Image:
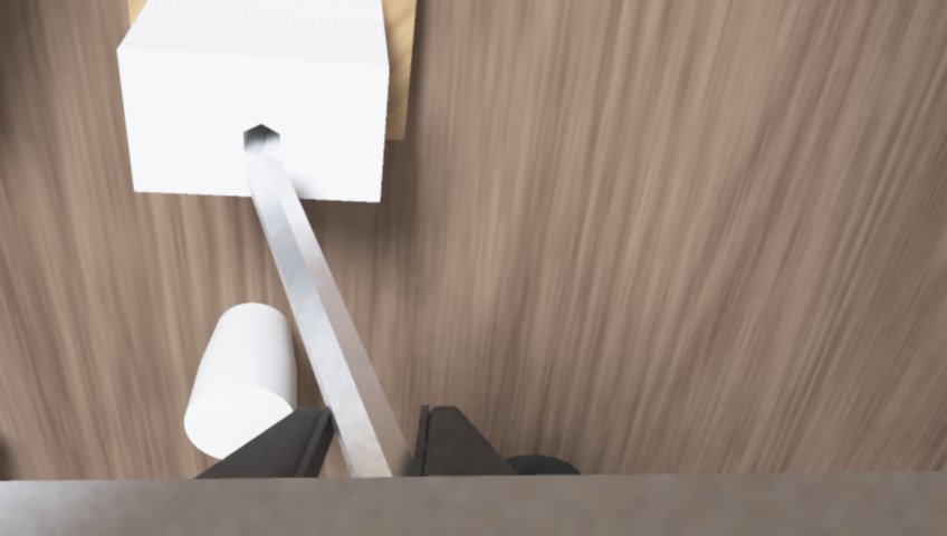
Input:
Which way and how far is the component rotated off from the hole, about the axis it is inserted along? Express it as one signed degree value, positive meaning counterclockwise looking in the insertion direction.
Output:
+7°

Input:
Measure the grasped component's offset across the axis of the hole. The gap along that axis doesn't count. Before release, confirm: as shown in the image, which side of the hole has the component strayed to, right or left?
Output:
Right

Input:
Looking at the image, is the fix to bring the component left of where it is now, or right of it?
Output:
The fix is to bring it left.

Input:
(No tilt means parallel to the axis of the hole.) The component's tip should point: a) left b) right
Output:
b
